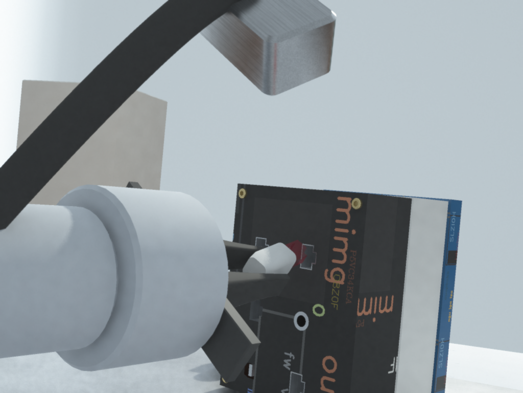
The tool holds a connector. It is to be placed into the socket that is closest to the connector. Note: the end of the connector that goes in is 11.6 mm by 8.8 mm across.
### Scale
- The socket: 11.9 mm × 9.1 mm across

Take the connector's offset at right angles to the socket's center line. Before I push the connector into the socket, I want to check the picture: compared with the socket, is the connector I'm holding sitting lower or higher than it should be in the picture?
higher

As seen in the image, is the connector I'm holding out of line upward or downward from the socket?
upward

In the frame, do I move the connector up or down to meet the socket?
down

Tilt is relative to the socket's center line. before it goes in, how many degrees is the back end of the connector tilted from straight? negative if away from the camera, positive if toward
+9.3°

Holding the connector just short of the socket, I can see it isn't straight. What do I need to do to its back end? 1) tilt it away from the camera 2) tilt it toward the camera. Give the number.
1

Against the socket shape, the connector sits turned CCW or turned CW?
CW

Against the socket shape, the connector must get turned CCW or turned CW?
CCW

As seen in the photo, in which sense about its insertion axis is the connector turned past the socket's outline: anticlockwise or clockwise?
clockwise

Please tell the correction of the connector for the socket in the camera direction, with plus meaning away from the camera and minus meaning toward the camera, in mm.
-1.2 mm

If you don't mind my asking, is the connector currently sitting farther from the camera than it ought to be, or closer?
farther

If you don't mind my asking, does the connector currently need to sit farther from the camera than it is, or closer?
closer

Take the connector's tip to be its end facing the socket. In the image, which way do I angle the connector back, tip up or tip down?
Tip down

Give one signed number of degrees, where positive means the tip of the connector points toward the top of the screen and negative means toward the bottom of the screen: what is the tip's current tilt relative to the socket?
12.0
